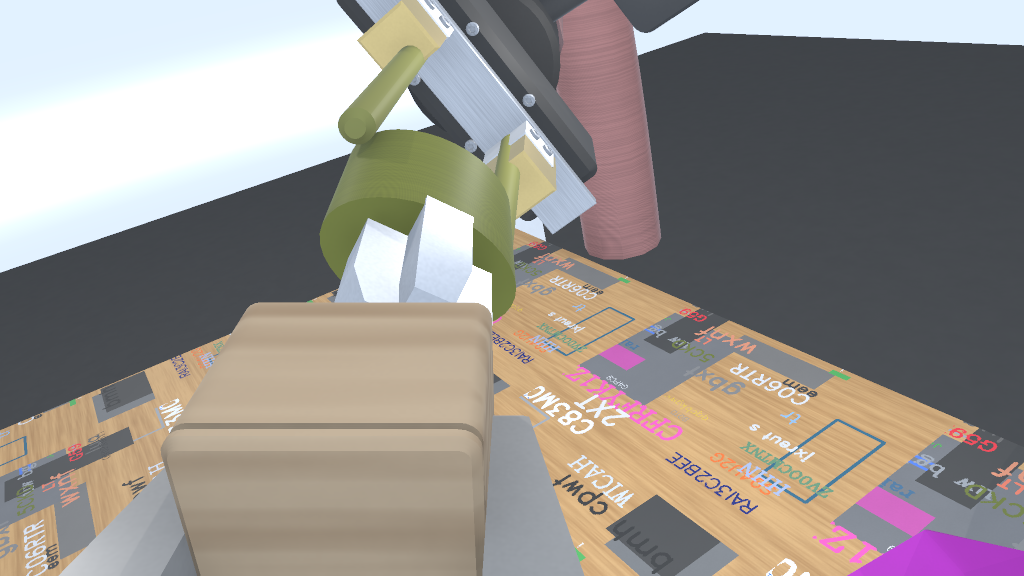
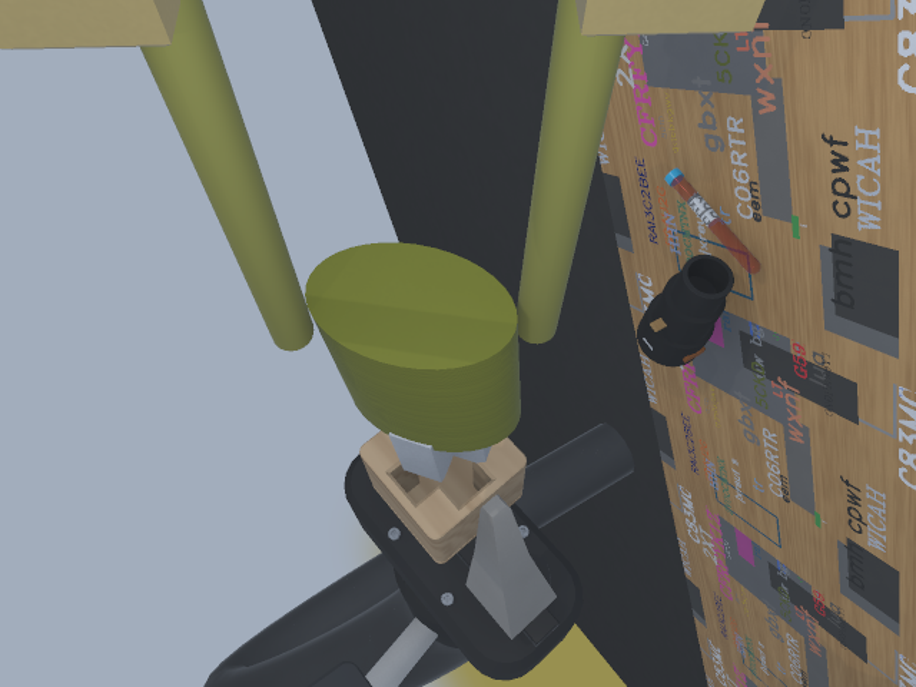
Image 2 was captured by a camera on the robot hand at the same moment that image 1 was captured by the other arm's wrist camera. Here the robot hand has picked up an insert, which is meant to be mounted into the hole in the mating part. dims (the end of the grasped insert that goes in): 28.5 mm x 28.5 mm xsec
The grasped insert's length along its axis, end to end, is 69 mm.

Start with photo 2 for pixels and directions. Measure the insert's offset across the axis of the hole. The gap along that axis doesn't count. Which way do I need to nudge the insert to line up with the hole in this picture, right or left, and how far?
Left, 1 mm

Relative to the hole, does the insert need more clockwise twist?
Yes.

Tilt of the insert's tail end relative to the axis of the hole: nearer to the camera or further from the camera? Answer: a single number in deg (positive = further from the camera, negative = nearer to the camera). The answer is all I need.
1

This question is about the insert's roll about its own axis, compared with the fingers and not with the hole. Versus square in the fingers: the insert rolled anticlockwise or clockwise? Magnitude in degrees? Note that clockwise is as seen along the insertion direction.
23° clockwise

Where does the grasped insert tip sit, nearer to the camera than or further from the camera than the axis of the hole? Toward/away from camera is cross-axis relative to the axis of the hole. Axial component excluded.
nearer
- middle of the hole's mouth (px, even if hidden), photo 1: (378, 401)
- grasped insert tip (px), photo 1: (410, 339)
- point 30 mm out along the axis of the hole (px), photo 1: (404, 307)
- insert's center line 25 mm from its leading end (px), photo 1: (419, 272)
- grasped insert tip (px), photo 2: (445, 438)
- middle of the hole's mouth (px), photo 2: (442, 455)
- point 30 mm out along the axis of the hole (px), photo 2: (436, 414)
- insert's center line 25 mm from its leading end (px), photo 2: (434, 399)
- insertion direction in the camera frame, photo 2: [0.03, 0.48, 0.87]
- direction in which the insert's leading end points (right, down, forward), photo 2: [0.09, 0.50, 0.86]
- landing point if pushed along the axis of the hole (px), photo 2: (448, 461)
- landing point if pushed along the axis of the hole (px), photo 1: (395, 401)
